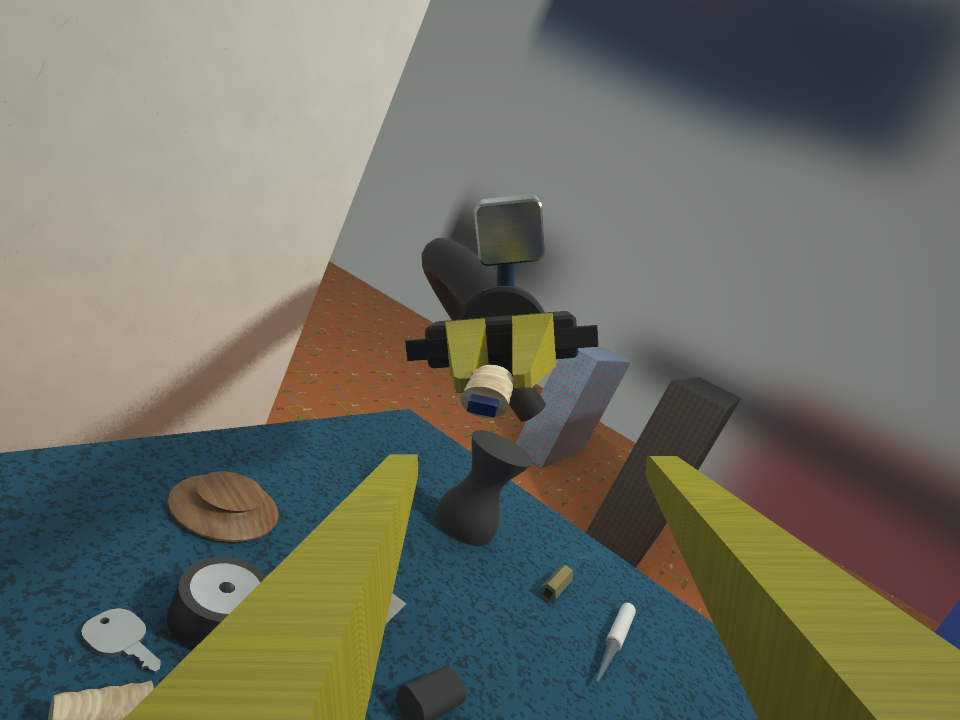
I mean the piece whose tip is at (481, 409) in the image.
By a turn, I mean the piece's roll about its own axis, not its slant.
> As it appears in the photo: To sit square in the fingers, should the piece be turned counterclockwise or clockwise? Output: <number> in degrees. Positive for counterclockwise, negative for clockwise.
15
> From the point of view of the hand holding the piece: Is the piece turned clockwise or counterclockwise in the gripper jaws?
Counterclockwise
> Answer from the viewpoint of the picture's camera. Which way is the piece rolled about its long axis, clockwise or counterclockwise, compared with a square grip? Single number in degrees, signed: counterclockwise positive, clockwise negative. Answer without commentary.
-15
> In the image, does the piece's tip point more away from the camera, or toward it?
Toward
